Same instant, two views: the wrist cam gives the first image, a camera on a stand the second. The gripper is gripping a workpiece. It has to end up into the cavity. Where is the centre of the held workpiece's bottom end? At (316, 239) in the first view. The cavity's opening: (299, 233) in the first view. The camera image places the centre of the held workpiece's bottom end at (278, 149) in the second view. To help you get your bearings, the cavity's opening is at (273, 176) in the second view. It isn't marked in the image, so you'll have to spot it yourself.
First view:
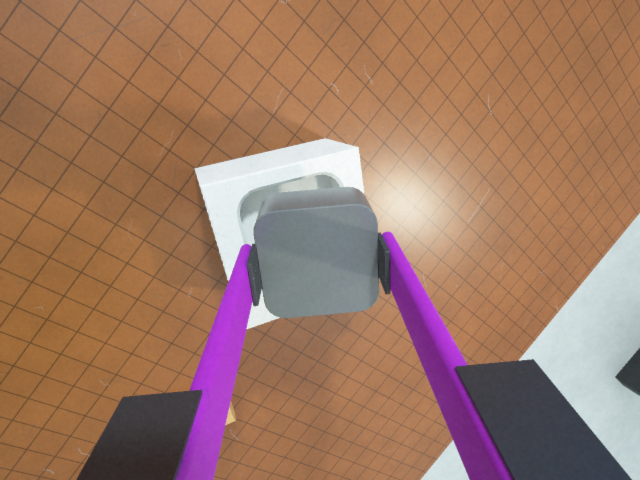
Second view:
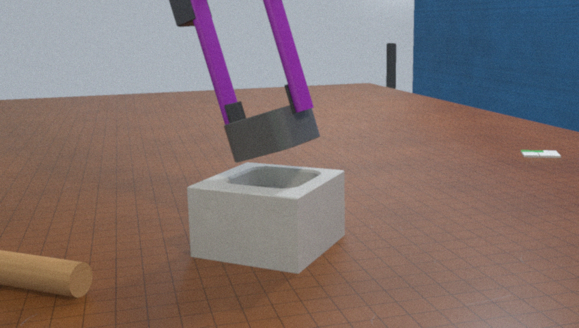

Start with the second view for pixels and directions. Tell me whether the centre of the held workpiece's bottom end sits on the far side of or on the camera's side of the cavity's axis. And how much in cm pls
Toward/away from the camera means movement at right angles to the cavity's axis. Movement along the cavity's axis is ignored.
0.01 cm to the far side
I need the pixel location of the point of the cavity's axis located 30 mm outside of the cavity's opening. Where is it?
(271, 124)
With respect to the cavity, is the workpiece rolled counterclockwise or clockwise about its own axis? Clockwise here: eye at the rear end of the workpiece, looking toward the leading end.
Clockwise
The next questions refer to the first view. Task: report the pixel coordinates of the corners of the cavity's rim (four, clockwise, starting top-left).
(235, 197), (339, 170), (353, 263), (260, 293)
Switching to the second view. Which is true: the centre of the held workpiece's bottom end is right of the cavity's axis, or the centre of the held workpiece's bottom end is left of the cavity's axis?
Right
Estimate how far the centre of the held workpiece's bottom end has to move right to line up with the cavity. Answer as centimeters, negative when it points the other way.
-0.32
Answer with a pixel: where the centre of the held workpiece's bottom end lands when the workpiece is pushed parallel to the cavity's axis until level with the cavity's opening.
(278, 176)
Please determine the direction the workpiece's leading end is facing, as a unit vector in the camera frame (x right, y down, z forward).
[0.29, 0.96, 0.07]
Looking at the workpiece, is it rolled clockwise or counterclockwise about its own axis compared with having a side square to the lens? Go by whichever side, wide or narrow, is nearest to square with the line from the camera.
Clockwise
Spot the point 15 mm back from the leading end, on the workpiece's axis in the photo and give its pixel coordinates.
(270, 124)
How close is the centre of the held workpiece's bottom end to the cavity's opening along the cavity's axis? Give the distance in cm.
1.56 cm
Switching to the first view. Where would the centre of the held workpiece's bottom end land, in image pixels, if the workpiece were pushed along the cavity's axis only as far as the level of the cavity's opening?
(304, 228)
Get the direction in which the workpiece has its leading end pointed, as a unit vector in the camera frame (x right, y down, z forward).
[-0.04, -0.39, 0.92]
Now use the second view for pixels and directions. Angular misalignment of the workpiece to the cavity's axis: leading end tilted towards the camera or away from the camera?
Towards
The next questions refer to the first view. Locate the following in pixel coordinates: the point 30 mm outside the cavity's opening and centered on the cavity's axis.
(323, 258)
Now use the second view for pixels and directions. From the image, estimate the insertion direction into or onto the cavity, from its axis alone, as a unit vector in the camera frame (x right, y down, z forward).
[0.02, 0.98, 0.21]
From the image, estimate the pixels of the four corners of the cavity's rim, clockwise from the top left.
(219, 181), (257, 165), (323, 171), (291, 189)
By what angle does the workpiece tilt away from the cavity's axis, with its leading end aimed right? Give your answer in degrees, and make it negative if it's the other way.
15
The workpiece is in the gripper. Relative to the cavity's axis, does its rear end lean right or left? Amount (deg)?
15° left
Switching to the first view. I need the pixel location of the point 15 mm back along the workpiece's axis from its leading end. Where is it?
(318, 256)
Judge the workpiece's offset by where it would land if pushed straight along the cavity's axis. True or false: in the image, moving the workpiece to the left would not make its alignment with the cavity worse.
True
